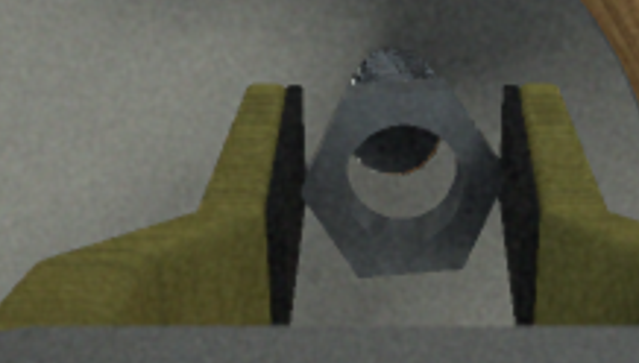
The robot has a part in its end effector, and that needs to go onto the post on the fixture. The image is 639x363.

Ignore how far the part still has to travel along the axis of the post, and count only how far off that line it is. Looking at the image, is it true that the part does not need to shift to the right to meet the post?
Yes
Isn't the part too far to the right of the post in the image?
Yes
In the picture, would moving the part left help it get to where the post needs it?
Yes
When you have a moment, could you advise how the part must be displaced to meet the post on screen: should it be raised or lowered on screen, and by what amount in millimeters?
Raised, 3.7 mm
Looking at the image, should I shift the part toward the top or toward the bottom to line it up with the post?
Shift it toward the top of the image.
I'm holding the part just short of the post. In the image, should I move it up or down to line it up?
up
